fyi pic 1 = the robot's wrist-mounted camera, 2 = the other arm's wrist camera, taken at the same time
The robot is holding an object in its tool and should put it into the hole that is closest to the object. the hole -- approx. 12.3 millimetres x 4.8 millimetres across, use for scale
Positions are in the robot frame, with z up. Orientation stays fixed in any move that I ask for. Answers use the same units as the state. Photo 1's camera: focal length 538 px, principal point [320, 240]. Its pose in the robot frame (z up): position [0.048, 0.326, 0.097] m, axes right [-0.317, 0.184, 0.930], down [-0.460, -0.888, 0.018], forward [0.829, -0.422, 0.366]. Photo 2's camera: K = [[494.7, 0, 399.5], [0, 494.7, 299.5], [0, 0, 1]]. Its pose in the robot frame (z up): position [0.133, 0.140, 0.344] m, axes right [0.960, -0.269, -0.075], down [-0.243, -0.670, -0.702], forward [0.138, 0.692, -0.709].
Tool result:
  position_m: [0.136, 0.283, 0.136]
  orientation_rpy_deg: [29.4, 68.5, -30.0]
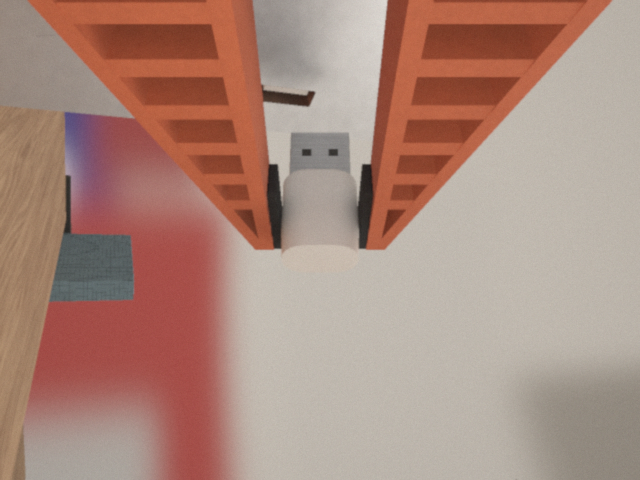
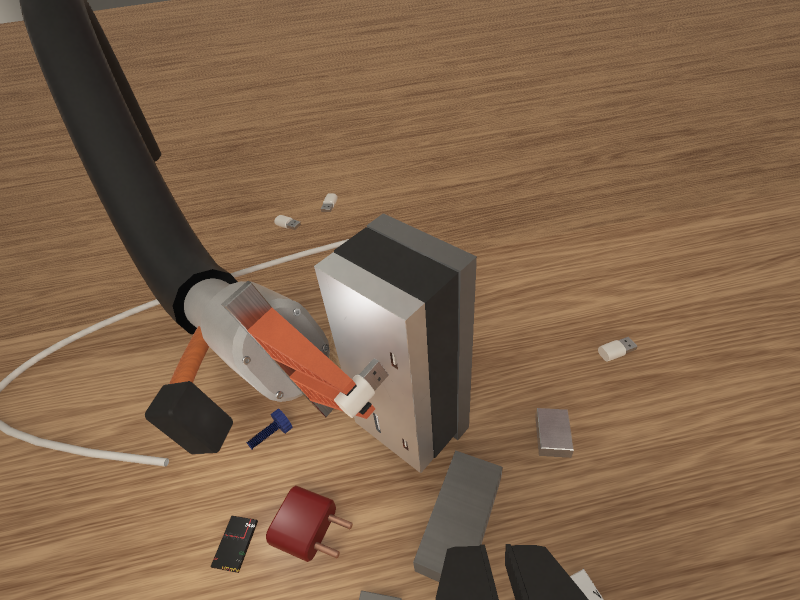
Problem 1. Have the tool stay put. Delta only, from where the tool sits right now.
[0.000, 0.000, 0.000]
